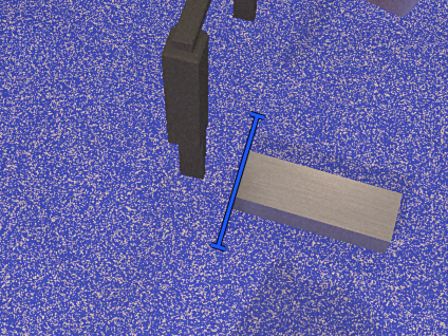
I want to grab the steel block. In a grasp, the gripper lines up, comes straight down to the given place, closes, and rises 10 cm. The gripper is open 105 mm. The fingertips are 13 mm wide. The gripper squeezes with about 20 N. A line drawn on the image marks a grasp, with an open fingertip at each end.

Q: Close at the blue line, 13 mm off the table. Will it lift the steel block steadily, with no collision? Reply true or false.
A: false
